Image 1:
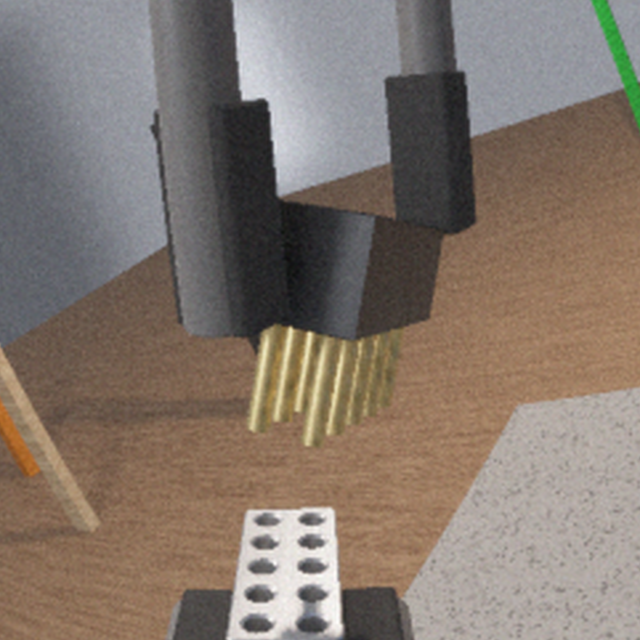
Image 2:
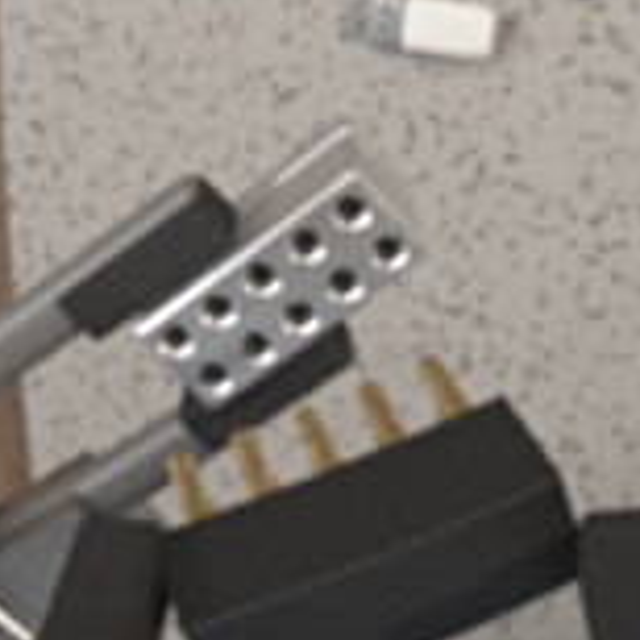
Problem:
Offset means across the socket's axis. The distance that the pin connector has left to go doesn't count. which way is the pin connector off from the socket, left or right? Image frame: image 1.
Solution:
right

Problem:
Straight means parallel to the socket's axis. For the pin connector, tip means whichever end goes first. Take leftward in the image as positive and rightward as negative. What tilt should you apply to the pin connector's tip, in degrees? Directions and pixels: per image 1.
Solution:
-11°

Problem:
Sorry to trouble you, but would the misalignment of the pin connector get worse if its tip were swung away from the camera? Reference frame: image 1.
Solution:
No

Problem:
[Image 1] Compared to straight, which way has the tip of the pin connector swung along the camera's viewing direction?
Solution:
Toward the camera
